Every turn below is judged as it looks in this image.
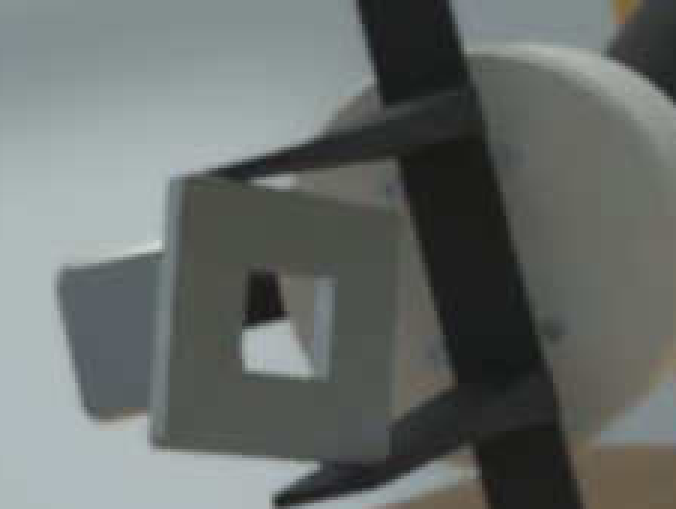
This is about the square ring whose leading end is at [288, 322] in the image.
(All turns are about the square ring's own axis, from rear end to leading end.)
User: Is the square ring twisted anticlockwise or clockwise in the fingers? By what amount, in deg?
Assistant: clockwise, 19°
